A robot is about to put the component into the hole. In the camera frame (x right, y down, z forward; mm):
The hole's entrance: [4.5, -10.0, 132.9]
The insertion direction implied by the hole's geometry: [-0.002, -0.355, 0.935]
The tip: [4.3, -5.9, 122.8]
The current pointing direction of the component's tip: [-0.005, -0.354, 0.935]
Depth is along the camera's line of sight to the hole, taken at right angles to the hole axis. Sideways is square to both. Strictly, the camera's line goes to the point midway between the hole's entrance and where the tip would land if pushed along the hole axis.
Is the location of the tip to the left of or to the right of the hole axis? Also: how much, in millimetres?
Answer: left, 0.2 mm
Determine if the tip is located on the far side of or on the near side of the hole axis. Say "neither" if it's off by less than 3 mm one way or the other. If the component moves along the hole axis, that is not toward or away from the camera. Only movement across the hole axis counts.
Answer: neither
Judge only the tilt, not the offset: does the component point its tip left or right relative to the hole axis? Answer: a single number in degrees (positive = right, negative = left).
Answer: 0
